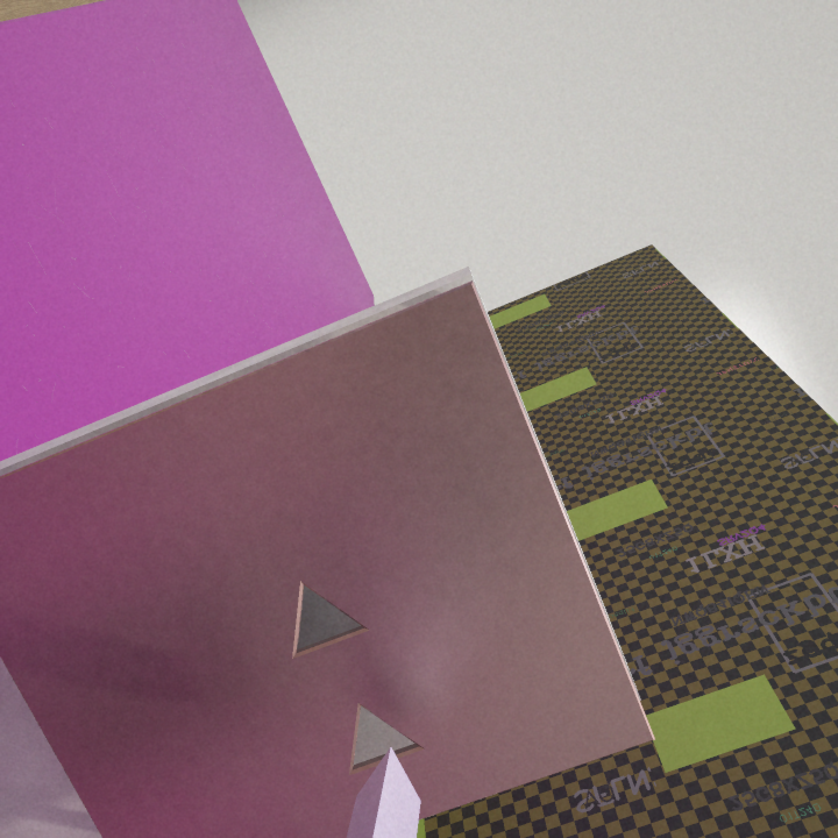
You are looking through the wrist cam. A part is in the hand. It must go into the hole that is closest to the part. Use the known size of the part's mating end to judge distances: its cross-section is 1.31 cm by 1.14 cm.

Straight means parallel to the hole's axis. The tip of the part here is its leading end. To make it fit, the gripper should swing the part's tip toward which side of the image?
Left
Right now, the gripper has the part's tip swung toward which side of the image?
Right
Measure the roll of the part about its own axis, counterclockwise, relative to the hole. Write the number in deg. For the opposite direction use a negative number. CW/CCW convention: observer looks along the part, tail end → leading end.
-25
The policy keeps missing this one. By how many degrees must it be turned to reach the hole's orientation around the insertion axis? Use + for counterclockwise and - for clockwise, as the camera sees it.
25°
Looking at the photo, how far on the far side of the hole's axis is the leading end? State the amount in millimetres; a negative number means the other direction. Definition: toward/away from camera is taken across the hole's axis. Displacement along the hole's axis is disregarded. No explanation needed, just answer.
-1.8
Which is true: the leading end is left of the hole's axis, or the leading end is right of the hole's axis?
right
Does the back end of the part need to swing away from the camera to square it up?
Yes
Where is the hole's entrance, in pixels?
(377, 742)
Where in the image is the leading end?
(389, 779)
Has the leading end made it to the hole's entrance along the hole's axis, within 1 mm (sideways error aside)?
no
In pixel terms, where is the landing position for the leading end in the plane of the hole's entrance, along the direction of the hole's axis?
(394, 737)
